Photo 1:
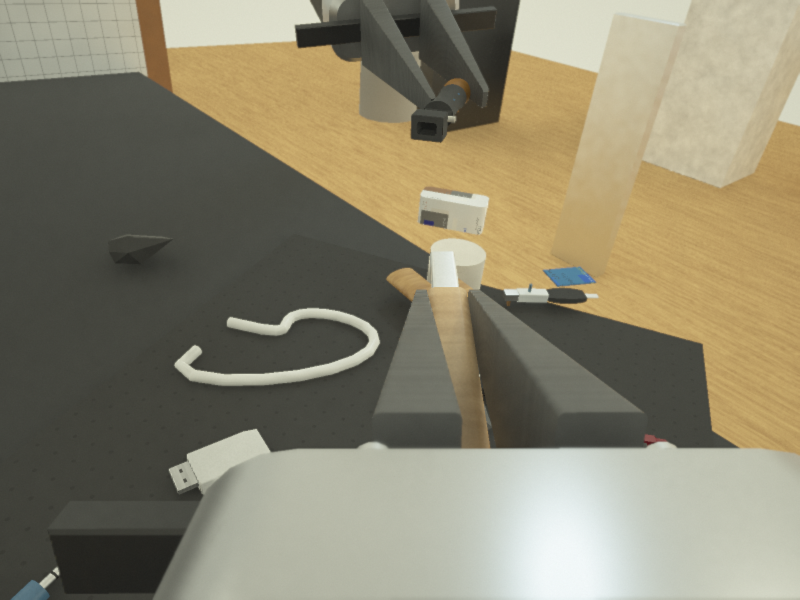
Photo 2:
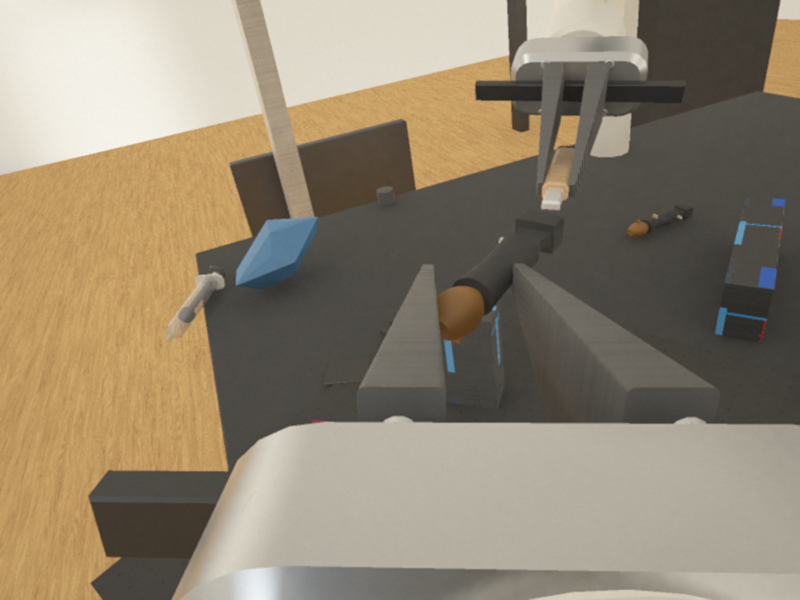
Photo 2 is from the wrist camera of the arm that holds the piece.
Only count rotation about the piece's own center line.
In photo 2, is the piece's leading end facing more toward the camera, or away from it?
Away
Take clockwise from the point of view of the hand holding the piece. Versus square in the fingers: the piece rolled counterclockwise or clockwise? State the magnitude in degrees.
Counterclockwise, 4 degrees
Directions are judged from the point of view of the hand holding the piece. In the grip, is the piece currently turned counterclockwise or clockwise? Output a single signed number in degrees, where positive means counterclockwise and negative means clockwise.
4
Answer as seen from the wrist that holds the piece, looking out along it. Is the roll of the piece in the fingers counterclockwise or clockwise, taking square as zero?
Counterclockwise
